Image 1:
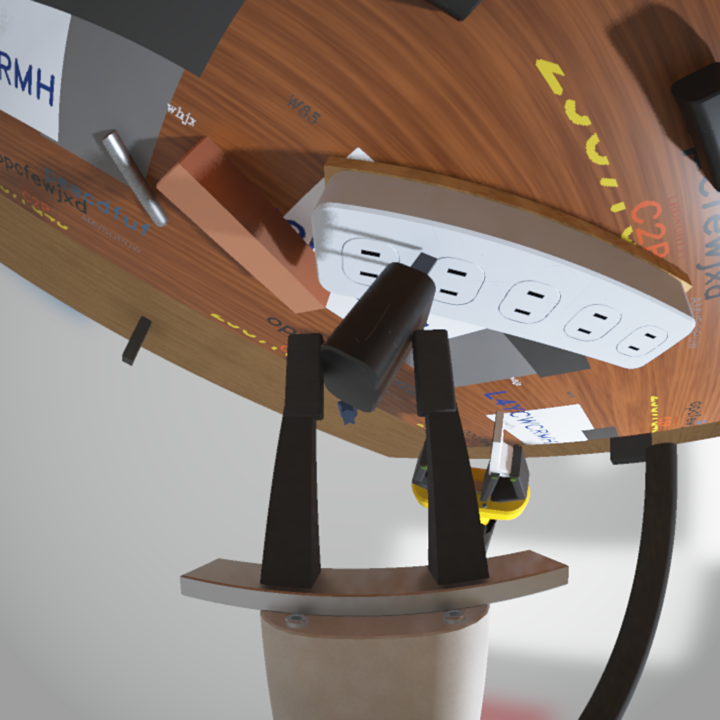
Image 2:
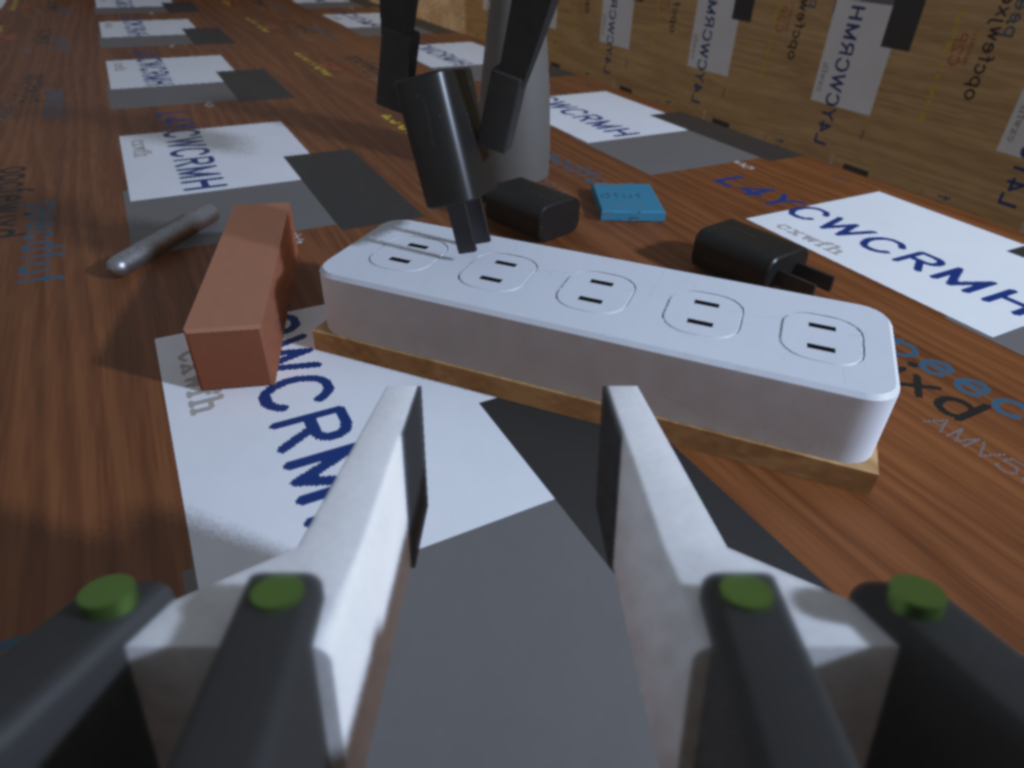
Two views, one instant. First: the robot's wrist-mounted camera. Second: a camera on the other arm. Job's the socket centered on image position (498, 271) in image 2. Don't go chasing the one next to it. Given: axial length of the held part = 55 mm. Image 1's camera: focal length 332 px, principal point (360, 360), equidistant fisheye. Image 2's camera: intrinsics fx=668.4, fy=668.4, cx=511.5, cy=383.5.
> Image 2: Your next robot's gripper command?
Tilt the held part's tail end 13.7 deg to the right and 13.2 deg toward the viewer, pivoting on its tip. Roll it 3.3 deg clockwise, as seen from its tail end. Shift the held part 8 mm to the right and 12 mm toward the viewer. Then guide it straight in.

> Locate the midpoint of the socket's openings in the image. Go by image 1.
(452, 282)

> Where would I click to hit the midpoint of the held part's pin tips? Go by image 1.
(426, 269)

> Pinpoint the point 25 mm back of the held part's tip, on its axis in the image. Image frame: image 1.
(396, 313)

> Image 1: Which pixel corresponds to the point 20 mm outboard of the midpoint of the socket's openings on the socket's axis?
(448, 325)

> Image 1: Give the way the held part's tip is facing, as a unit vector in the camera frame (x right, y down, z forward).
[0.51, -0.72, 0.47]

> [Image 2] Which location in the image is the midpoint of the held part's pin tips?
(475, 247)

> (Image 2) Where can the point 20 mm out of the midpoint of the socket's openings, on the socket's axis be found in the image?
(499, 212)

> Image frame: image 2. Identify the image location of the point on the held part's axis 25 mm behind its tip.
(457, 172)

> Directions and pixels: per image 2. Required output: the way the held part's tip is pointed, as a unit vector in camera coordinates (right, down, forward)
[0.22, 0.90, 0.37]

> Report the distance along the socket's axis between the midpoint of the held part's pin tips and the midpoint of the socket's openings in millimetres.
3 mm

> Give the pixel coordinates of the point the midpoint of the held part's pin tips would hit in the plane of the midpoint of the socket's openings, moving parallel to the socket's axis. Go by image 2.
(475, 256)

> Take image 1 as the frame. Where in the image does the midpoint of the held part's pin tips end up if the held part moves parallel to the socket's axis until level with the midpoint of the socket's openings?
(427, 263)
